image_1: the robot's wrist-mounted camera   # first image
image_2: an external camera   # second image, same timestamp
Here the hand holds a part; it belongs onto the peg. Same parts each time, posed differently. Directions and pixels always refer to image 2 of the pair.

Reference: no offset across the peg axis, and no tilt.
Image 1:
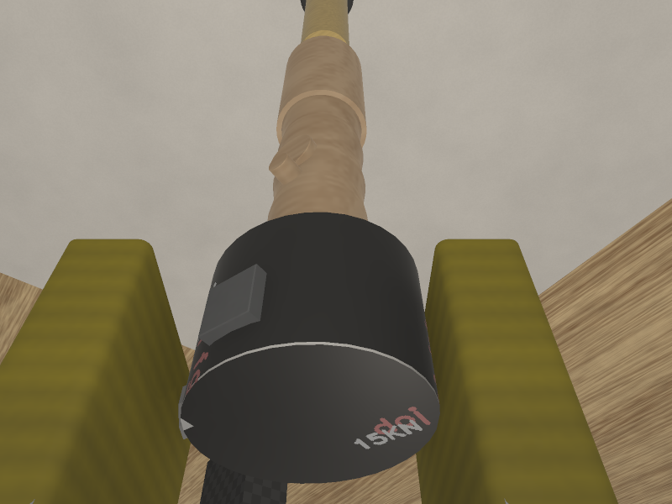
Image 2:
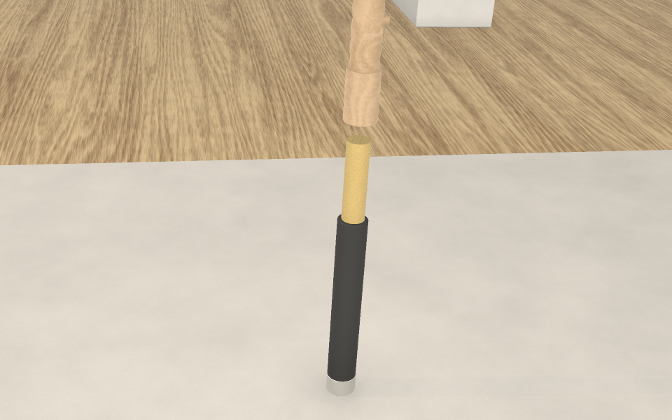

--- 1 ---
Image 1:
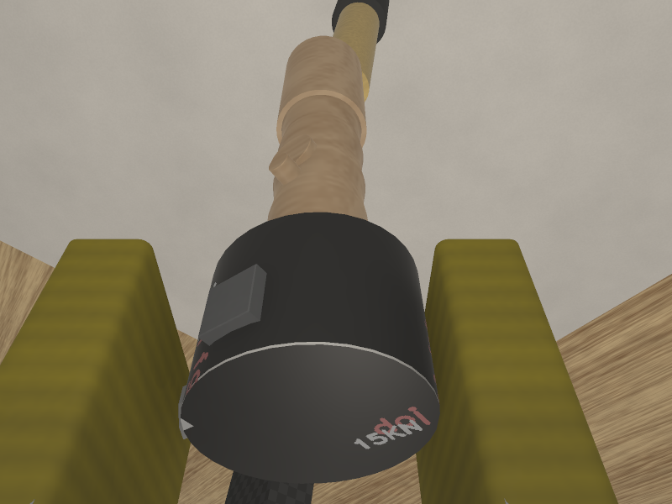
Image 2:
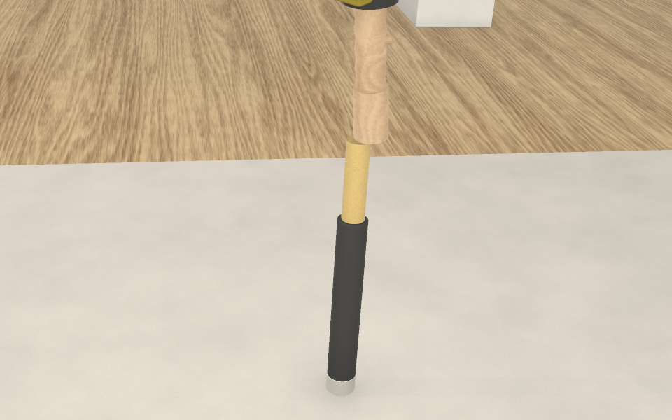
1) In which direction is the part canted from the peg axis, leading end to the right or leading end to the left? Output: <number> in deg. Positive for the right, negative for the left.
4.5
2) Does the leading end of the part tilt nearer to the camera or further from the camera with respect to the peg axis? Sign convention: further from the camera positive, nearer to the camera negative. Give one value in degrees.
4.7
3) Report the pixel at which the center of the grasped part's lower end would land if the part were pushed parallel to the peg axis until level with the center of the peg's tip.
(370, 140)
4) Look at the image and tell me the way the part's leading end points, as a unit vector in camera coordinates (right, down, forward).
[0.02, 0.85, 0.53]

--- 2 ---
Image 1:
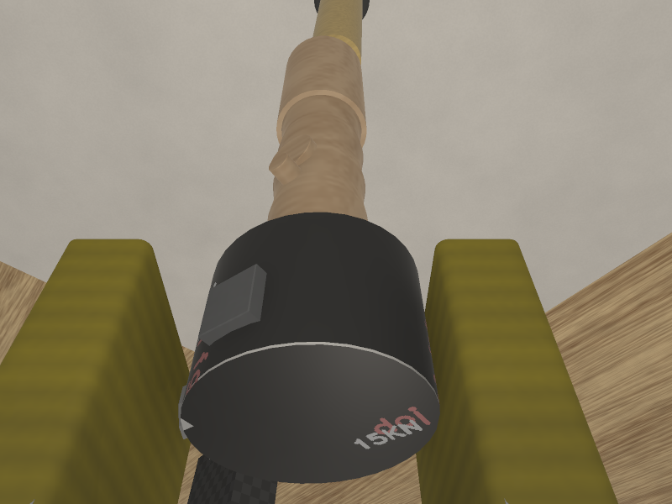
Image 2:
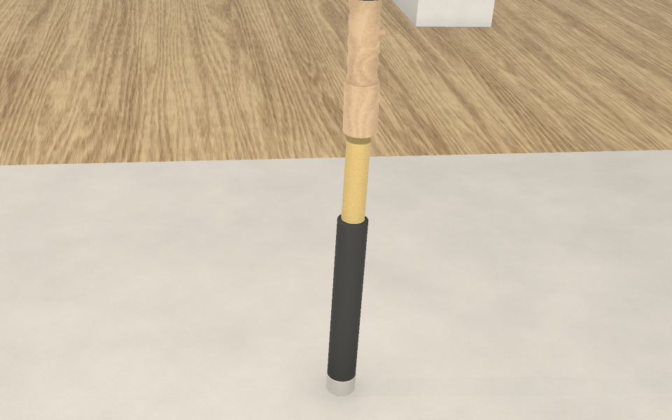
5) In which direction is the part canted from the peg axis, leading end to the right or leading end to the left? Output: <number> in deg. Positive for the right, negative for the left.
1.8
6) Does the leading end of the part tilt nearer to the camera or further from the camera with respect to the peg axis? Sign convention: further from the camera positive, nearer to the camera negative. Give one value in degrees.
1.7
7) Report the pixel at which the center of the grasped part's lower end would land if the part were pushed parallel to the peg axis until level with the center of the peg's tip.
(359, 137)
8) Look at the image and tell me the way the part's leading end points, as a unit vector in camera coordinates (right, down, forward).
[-0.03, 0.87, 0.49]

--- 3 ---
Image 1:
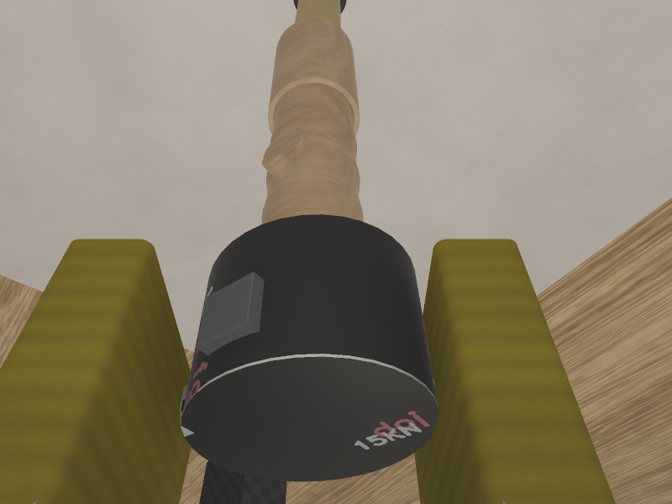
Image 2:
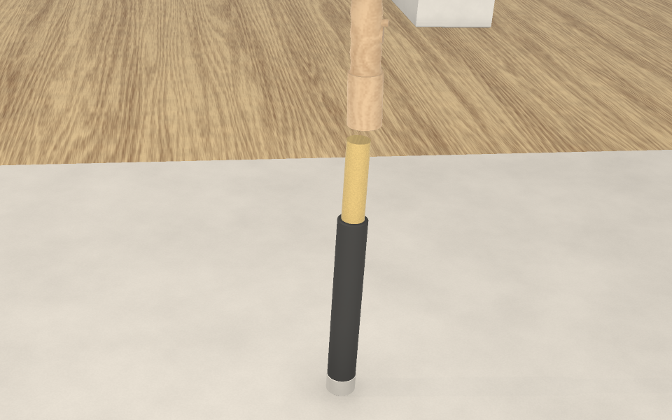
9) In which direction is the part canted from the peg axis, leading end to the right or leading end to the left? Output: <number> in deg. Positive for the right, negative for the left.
3.1
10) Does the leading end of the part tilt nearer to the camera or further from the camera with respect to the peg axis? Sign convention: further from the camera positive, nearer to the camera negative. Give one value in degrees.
-1.0
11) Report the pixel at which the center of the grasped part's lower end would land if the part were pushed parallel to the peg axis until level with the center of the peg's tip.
(363, 141)
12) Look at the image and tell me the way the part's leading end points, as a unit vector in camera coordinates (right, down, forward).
[0.00, 0.89, 0.45]
